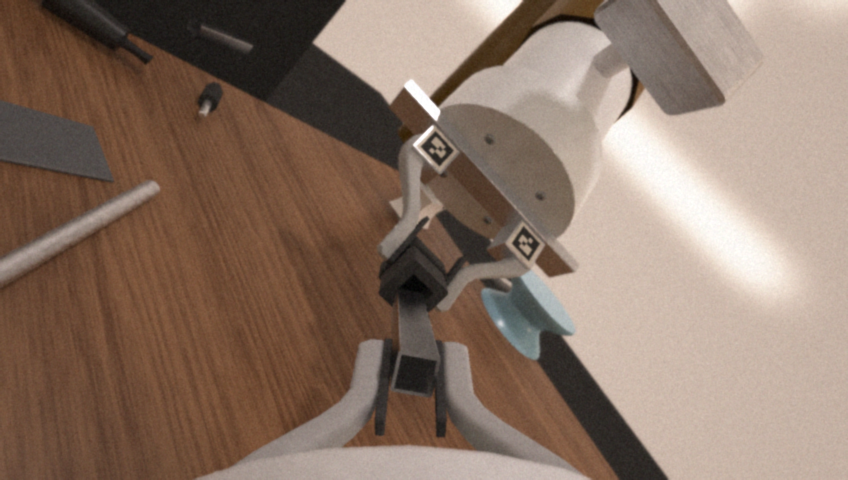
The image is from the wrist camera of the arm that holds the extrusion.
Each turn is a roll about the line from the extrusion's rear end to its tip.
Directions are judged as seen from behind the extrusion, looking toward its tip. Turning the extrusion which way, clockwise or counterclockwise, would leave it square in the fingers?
counterclockwise
